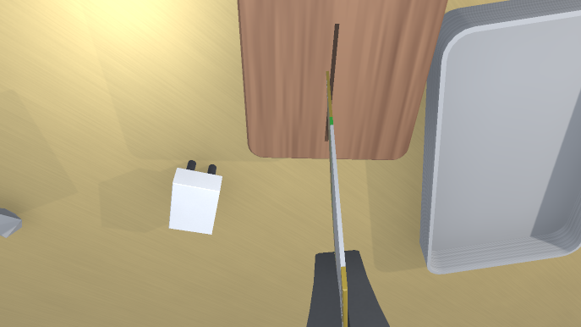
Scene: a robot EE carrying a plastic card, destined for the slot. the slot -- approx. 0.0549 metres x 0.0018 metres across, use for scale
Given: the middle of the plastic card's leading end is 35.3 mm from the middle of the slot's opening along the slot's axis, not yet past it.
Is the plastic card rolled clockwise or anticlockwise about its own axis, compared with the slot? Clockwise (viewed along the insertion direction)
Anticlockwise
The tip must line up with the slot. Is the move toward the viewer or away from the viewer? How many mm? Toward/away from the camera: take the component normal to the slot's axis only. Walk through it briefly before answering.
Tip at (329, 139), slot at (331, 89)
Gap along the axis ≈ 35.3 mm
Pushed straight in, it lands at (323, 93)
Its miss has a component of 2.8 px away from the viewer
Scale that way ≈ 2.1 px/mm
Offset = 2.8 / 2.1 = 1.3 mm
Answer: Toward, 1.3 mm
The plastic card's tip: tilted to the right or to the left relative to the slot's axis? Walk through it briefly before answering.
Tip at (329, 139)
50 mm back along its center line: (337, 238)
If it were straight, that would be at (343, 238)
The difference has a component of 6.7 px to the left
At about 3.46 px/mm, that's 6.7 / 3.46 = 1.9 mm
Its rear end leans asin(1.9 / 50) = 2° that way, so its tip points to the right
Answer: Right
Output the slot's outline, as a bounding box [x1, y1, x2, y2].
[324, 25, 339, 140]
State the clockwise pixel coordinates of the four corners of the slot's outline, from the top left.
(334, 25), (339, 25), (328, 140), (324, 140)
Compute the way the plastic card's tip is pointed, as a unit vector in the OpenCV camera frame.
[-0.06, -0.70, 0.71]
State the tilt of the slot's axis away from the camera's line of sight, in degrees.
28 deg
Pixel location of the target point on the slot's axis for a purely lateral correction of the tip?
(338, 134)
